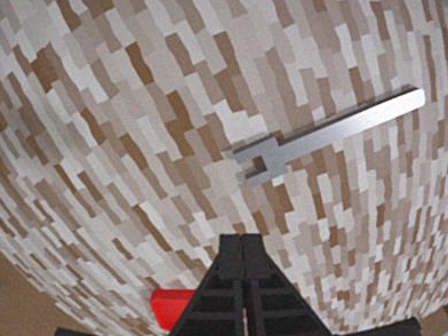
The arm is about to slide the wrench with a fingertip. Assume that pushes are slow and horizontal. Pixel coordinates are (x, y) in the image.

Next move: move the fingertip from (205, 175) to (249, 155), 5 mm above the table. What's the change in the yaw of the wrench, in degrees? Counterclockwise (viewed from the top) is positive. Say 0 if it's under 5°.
0
